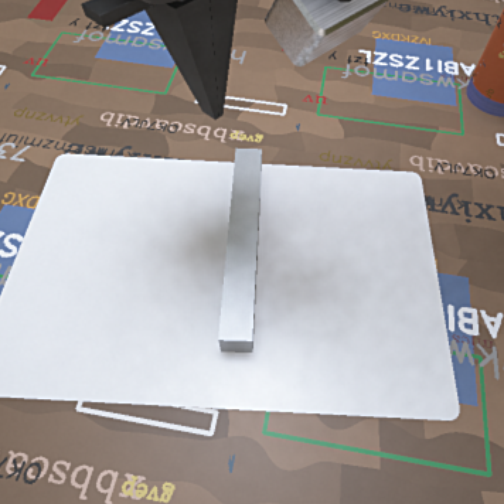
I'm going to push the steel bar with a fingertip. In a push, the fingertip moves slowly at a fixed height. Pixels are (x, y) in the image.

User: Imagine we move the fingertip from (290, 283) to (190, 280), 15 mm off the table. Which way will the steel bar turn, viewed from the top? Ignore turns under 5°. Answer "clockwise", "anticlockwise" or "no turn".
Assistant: clockwise
